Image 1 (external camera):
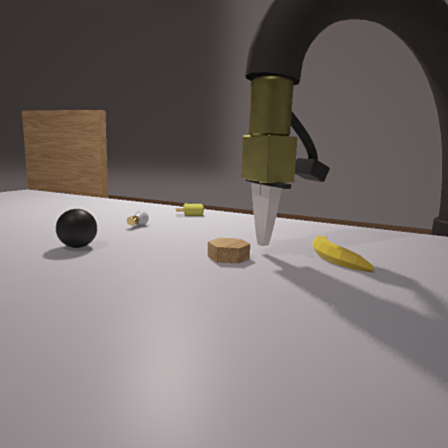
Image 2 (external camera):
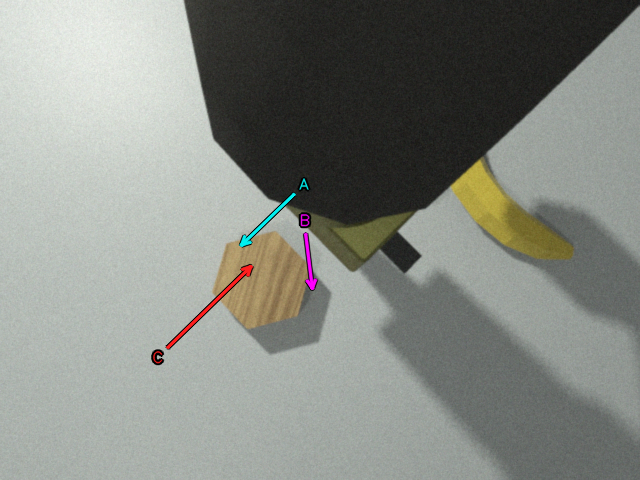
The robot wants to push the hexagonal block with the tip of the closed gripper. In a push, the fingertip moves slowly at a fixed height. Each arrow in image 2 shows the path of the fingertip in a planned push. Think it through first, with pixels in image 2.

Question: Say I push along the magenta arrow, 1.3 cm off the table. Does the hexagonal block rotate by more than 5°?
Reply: Center of mass: (263, 280)
Path: (305, 234) to (312, 288)
Looking along the push, its line passes 2.9 cm left of the center of mass.
Pushing on the left turns it clockwise.
Answer: Yes
